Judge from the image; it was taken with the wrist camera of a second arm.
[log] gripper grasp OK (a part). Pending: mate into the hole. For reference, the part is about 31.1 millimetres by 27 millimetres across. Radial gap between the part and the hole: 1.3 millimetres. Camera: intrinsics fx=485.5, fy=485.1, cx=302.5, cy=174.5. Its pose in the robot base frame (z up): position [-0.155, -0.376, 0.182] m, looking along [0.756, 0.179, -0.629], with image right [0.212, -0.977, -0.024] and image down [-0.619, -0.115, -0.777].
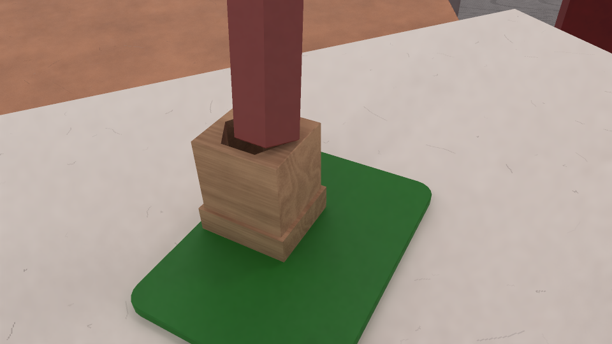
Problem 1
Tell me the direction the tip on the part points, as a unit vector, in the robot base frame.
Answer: [-0.11, 0.03, -0.99]
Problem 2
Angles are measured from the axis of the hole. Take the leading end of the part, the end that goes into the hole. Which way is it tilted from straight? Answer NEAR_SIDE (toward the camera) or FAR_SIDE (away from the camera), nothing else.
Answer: NEAR_SIDE
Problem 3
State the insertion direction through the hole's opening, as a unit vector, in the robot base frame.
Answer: [0.00, 0.00, -1.00]
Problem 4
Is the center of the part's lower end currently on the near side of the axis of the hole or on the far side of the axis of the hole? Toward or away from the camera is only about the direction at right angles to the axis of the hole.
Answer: Near side
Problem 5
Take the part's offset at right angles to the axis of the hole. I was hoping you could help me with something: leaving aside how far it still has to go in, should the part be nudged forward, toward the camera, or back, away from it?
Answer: back
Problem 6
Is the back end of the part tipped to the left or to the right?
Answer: right
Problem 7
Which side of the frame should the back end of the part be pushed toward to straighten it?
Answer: Left
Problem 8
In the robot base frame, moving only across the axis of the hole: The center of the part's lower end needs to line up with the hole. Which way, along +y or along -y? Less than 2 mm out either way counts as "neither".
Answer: +y
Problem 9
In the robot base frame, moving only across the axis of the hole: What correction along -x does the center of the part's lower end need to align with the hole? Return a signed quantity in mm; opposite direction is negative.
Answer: -1.7
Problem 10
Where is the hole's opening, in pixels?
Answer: [257, 131]
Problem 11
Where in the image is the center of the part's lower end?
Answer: [268, 131]
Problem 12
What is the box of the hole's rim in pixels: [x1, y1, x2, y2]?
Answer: [221, 111, 291, 153]
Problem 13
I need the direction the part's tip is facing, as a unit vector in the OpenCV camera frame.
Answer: [-0.03, 0.84, 0.55]
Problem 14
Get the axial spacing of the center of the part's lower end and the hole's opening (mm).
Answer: 1.6
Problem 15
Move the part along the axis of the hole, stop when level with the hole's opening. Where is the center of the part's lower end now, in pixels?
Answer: [268, 134]
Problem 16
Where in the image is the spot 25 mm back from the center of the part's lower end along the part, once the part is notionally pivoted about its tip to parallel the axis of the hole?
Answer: [263, 79]
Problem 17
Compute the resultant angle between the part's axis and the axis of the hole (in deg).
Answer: 6.4
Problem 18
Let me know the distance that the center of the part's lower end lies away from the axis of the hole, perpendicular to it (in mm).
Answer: 5.8
